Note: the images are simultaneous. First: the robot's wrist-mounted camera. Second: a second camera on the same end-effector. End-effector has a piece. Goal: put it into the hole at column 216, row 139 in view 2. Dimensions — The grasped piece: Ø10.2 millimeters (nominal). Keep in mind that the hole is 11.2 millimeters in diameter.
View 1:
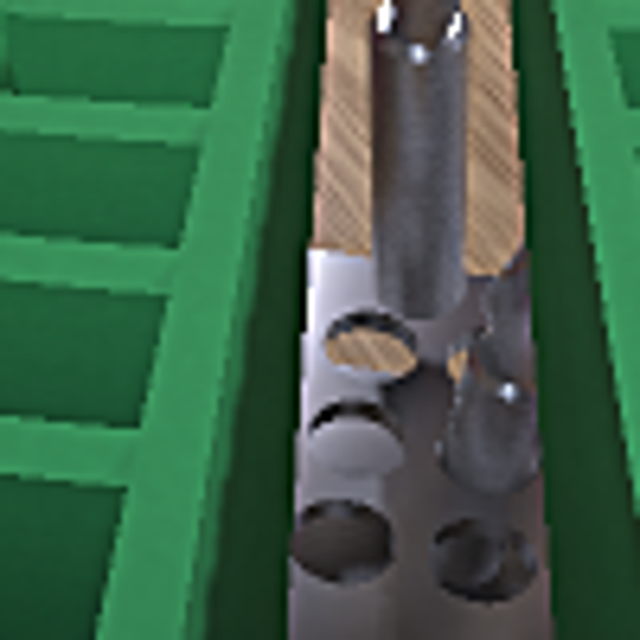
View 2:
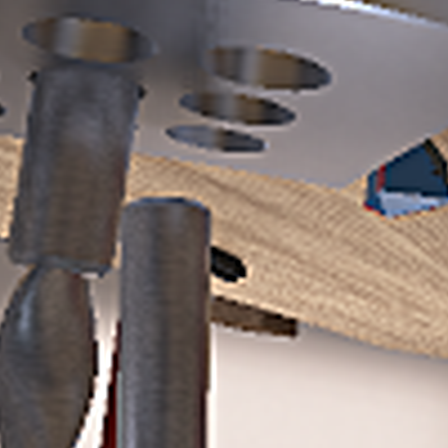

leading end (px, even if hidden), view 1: [418, 293]
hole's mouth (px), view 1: [372, 345]
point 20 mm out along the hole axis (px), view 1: [393, 233]
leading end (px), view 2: [166, 203]
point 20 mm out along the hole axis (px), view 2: [189, 314]
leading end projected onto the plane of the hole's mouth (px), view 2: [176, 138]
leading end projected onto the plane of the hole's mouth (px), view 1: [410, 333]
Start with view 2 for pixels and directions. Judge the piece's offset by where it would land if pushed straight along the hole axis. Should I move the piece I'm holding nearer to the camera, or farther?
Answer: I should move it nearer.
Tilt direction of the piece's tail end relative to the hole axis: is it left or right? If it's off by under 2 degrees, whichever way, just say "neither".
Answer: right
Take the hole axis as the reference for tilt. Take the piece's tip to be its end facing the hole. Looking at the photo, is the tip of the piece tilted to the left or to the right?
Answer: To the left.
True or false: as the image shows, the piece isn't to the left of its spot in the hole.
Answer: False
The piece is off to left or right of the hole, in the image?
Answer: Left
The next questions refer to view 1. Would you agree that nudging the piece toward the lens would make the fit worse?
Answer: No
